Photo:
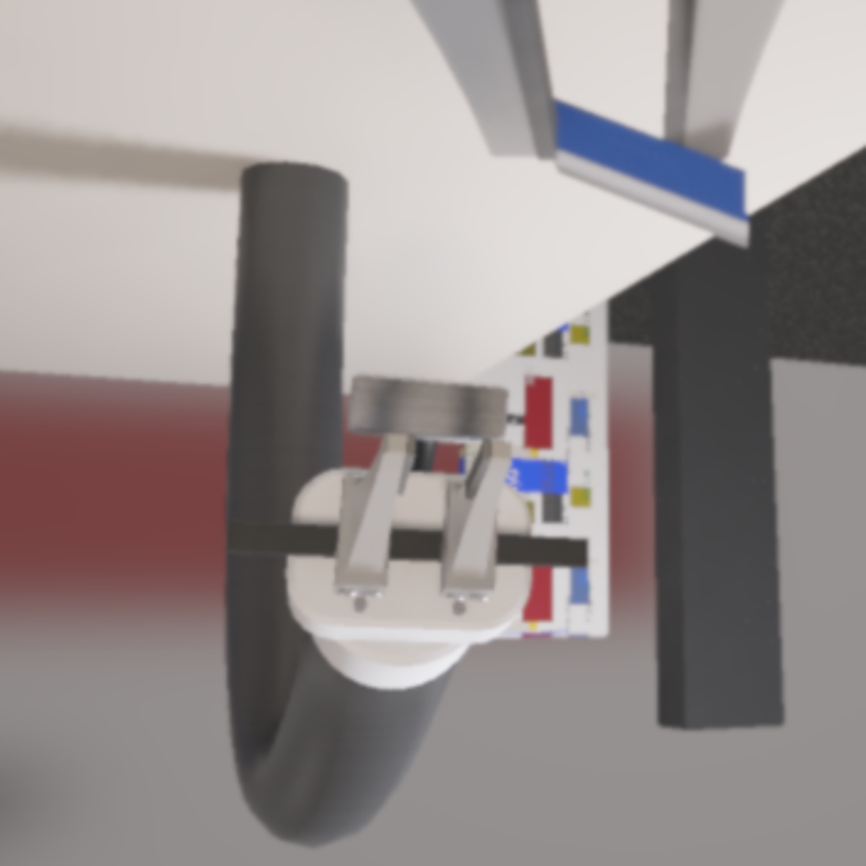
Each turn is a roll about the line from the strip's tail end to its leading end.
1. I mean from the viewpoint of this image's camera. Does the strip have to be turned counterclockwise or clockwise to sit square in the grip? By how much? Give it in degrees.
Counterclockwise, 23°
